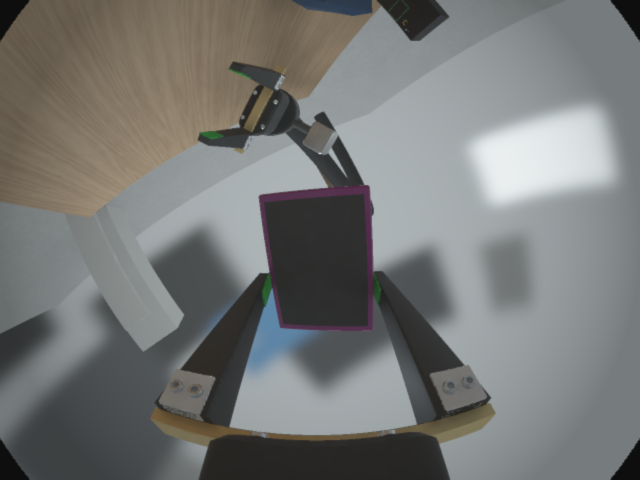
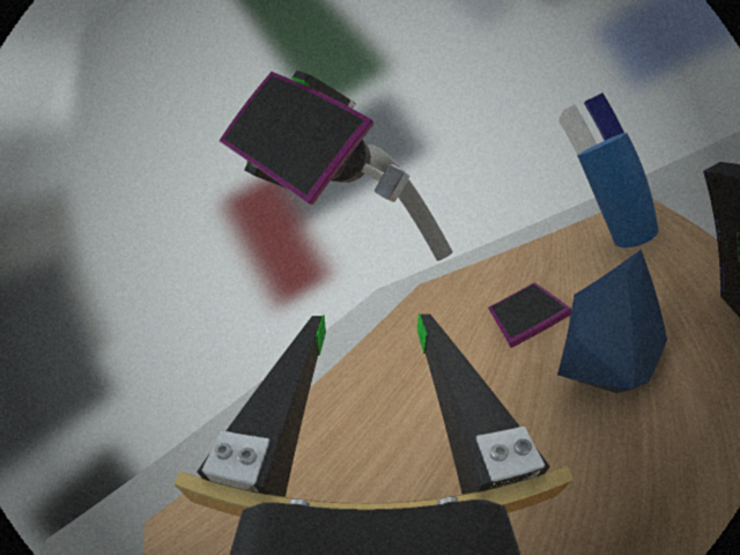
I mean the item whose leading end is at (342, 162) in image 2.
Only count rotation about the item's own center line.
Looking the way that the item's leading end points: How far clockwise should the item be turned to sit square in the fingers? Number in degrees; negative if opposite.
+10.4

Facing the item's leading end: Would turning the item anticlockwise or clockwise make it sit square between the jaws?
anticlockwise

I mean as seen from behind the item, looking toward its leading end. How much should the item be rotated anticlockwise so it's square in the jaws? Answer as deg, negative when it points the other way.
-10.4
